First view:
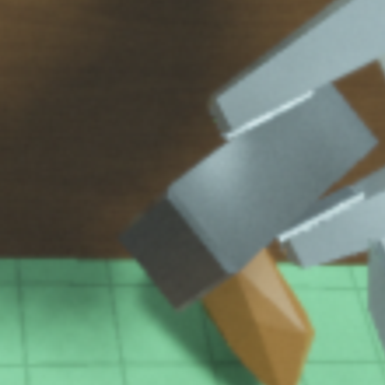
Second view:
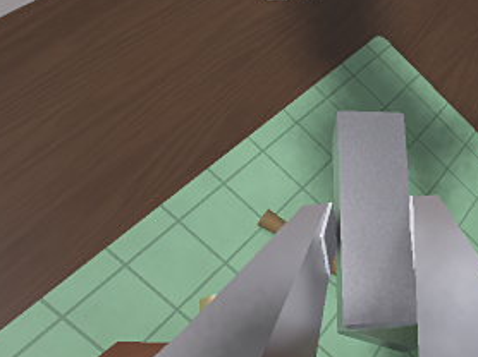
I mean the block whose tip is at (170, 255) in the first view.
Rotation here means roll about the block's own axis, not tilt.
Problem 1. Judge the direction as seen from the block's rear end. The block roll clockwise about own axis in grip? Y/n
Yes
